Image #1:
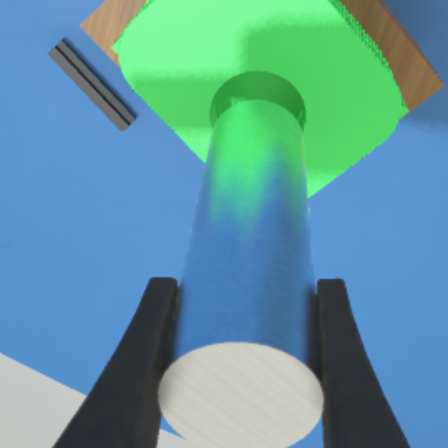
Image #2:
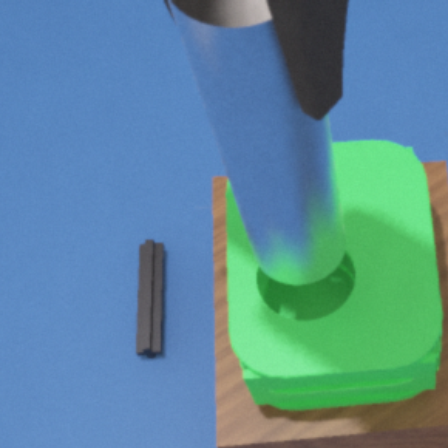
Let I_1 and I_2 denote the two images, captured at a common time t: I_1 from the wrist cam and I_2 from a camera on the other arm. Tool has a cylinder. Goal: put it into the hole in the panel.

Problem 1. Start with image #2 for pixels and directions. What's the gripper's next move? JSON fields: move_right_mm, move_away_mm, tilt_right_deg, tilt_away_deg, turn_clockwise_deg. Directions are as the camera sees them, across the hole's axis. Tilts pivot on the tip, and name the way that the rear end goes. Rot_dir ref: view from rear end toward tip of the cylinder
{"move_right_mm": -0.4, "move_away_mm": 0.2, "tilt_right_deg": 0, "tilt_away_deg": 0, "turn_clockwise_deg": 0}
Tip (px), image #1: (257, 143)
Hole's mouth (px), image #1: (257, 116)
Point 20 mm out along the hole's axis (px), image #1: (255, 142)
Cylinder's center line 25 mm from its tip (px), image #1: (254, 182)
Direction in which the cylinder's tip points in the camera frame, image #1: [0.00, -0.38, 0.93]
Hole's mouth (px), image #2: (306, 276)
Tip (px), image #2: (299, 243)
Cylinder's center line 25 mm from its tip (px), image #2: (288, 197)
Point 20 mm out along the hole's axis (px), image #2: (298, 244)
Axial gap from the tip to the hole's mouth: 21 mm
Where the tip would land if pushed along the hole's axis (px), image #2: (307, 276)
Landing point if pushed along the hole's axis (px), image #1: (259, 116)
